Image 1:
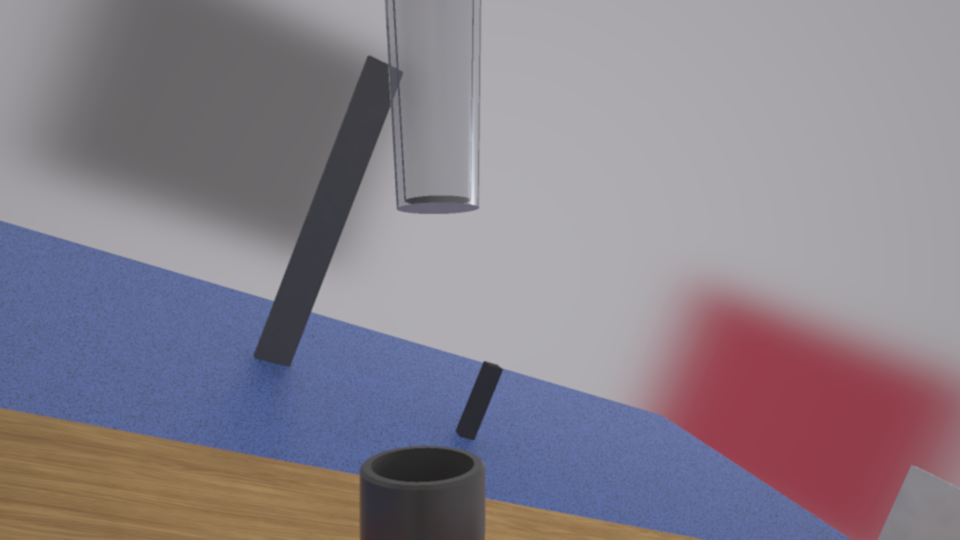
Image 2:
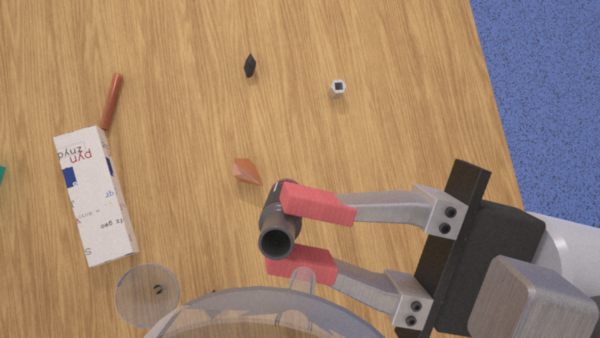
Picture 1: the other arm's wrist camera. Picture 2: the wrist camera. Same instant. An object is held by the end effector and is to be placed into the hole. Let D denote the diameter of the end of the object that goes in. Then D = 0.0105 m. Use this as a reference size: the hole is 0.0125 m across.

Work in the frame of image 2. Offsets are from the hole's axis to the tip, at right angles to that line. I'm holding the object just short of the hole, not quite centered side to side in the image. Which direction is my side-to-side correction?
Leftward.
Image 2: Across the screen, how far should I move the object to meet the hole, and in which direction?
12 mm to the left
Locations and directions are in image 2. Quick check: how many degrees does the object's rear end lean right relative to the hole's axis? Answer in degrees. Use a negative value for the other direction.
-4.8
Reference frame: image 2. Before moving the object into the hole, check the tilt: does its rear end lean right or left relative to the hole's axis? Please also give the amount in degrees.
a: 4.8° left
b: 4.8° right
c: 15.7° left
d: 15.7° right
a
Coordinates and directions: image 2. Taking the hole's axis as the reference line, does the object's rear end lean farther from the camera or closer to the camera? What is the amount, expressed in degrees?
0.9° farther
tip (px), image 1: (438, 208)
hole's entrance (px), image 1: (422, 463)
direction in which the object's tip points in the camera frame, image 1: [0.03, 1.00, -0.05]
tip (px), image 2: (303, 277)
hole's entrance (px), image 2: (275, 243)
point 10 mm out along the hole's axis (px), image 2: (273, 253)
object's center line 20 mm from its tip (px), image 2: (296, 308)
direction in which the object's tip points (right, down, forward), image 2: [0.11, -0.19, 0.98]
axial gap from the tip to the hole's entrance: 30 mm
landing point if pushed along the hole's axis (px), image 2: (304, 245)
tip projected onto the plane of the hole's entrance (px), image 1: (438, 501)
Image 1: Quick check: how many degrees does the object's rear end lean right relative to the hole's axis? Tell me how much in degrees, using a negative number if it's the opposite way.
-1.2
